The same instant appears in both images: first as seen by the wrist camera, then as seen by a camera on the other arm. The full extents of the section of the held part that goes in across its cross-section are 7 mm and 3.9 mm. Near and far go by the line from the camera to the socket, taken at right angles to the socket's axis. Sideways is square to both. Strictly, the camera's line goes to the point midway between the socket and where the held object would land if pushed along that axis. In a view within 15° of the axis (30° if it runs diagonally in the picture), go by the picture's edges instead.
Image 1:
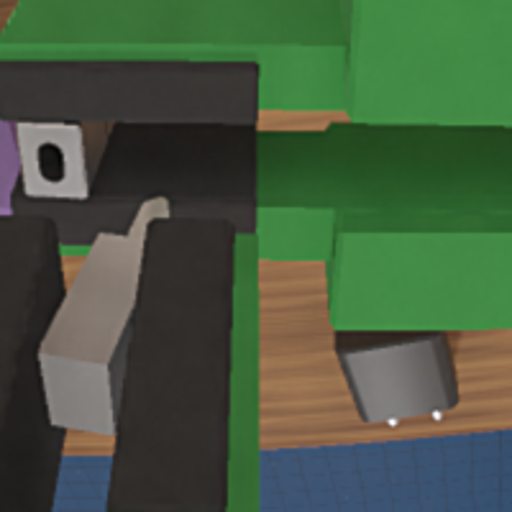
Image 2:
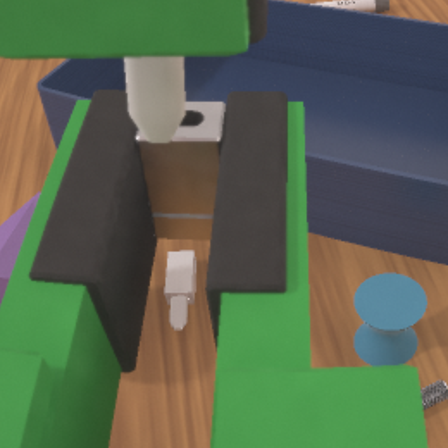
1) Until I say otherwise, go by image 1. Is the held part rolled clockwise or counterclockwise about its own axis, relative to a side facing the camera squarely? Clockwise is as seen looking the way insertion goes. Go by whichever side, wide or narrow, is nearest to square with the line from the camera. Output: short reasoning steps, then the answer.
Across its tip, its midline runs from (155, 206) to (167, 207)
Square to the camera, that would run from (156, 204) to (167, 209)
So it's rolled about 22° counterclockwise
Answer: Counterclockwise
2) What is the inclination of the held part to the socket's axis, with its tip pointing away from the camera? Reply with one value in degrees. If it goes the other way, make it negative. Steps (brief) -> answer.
Tip at (161, 206)
30 mm back along its center line: (98, 347)
If it were straight, that would be at (125, 358)
The difference has a component of 0.4 px towards the camera
At about 5.98 px/mm, that's 0.4 / 5.98 = 0.1 mm
Its back end leans asin(0.1 / 30) = 0° that way
Answer: 0
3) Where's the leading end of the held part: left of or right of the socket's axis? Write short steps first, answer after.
Tip at (161, 206), socket at (51, 162)
Gap along the axis ≈ 11.1 mm
Pushed straight in, it lands at (172, 163)
Its miss has a component of 114.9 px right
Scale that way ≈ 6.59 px/mm
Offset = 114.9 / 6.59 = 17.4 mm
Answer: Right
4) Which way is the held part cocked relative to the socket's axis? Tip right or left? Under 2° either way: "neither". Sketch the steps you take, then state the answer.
Tip at (161, 206)
30 mm back along its center line: (98, 347)
If it were straight, that would be at (125, 358)
The difference has a component of 28.8 px left
At about 8.67 px/mm, that's 28.8 / 8.67 = 3.3 mm
Its back end leans asin(3.3 / 30) = 6° that way, so its tip points right
Answer: Right
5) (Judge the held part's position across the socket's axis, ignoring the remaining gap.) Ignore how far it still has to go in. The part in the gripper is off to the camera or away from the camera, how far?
To the camera, 7.3 mm.
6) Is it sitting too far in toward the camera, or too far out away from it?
Too far in toward the camera
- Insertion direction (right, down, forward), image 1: [0.07, -0.53, 0.84]
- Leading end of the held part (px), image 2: (159, 139)
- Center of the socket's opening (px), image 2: (181, 118)
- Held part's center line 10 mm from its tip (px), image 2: (154, 67)
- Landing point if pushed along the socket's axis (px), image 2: (169, 202)
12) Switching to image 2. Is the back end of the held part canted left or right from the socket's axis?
Right
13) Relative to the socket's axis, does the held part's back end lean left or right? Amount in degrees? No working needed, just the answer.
Right, 4°
